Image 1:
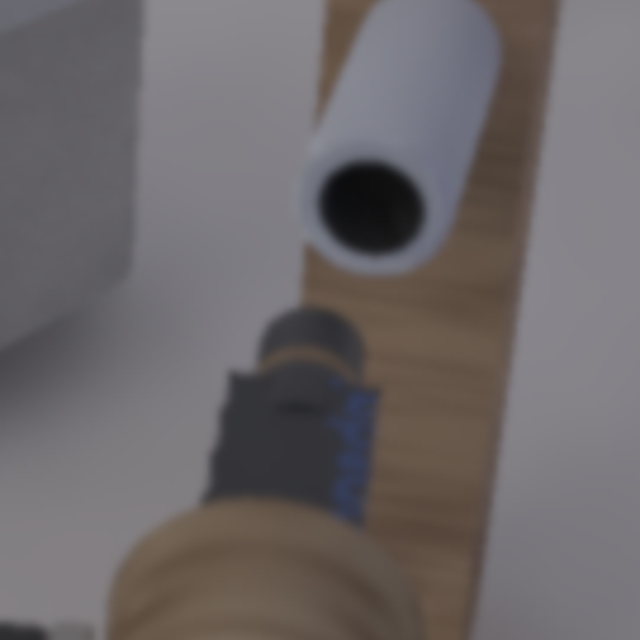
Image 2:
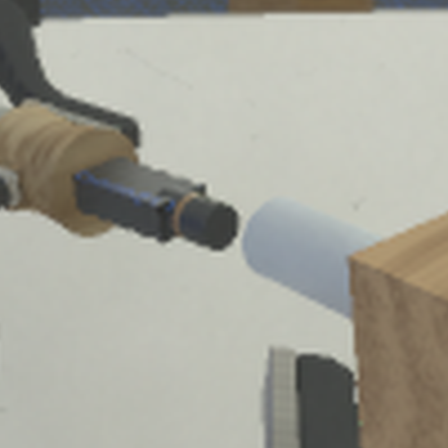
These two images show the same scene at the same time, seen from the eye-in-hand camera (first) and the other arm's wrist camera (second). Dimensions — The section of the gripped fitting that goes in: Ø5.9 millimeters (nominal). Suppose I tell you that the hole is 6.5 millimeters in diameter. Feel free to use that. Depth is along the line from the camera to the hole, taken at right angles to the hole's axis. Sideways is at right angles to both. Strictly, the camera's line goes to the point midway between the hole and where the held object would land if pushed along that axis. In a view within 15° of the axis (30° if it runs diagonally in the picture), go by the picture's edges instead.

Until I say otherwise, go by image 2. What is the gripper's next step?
Swing the gripped fitting's rear end 4° up in the image and 5° away from the camera, pivoting on its leading end. Move the gripped fitting 2 mm up in the image and 3 mm towards the camera. Then slide it straight in.
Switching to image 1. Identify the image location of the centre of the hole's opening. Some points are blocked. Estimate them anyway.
(371, 208)
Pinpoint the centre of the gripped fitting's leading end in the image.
(312, 350)
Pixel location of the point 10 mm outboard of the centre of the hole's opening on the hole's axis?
(340, 292)
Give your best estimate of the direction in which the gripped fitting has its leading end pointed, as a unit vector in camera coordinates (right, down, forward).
[0.15, -0.51, 0.85]
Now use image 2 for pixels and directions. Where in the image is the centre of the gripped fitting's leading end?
(222, 227)
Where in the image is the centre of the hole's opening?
(273, 235)
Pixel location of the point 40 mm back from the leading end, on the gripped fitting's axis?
(32, 159)
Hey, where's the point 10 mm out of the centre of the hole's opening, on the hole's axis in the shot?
(221, 212)
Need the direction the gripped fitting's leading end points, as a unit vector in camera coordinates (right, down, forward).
[0.58, 0.19, -0.79]
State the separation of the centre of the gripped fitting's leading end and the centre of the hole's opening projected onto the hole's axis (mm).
12 mm
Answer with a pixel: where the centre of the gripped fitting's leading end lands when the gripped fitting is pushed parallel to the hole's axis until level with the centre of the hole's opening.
(282, 255)
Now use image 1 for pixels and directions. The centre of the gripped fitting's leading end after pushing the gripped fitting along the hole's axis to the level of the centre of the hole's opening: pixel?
(350, 249)
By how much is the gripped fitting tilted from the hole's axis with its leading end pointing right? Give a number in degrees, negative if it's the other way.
-6
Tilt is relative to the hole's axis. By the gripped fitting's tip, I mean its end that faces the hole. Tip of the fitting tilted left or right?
Left
